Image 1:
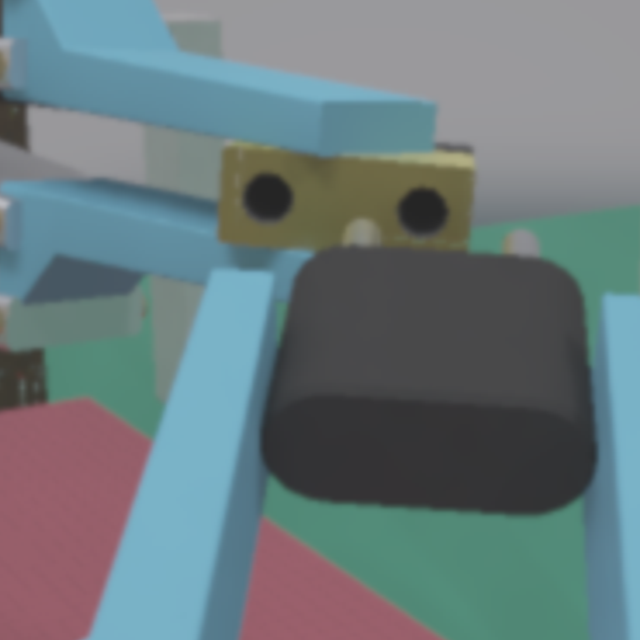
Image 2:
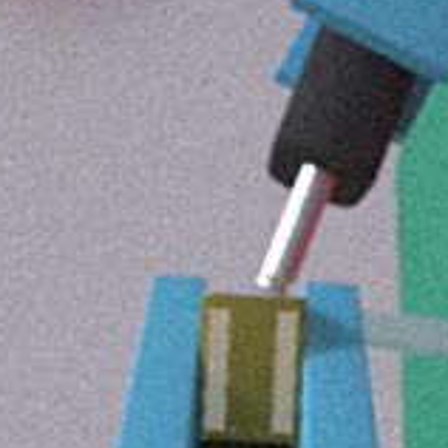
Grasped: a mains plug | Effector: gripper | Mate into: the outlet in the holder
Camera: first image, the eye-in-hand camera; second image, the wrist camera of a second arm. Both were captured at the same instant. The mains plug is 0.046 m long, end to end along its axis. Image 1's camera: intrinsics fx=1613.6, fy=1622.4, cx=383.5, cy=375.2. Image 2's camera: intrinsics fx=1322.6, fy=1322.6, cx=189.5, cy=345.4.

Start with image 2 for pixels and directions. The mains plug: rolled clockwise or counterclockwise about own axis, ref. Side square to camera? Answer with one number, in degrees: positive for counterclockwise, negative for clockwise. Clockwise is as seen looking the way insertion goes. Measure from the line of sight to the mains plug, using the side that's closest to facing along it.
0.8
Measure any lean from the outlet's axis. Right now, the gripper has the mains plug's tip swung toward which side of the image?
Left
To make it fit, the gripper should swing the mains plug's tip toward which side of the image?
Right
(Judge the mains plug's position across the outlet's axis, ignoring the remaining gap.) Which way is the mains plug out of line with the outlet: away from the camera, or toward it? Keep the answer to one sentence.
It is out of line away from the camera.
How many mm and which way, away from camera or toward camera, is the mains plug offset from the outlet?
12.1 mm away from the camera.
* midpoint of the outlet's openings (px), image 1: [345, 205]
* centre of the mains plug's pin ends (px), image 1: [441, 238]
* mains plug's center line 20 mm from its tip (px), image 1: [436, 322]
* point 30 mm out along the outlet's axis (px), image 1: [324, 242]
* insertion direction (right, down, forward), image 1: [0.05, -0.23, 0.97]
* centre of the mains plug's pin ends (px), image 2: [273, 287]
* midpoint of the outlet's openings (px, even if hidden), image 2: [253, 303]
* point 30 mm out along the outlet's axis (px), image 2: [265, 65]
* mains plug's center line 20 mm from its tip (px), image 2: [328, 149]
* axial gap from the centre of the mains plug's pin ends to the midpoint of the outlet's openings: 3.0 mm
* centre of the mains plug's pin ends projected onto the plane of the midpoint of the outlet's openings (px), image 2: [272, 309]
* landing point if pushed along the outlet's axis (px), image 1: [442, 235]
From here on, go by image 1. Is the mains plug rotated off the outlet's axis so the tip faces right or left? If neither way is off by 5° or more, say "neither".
neither
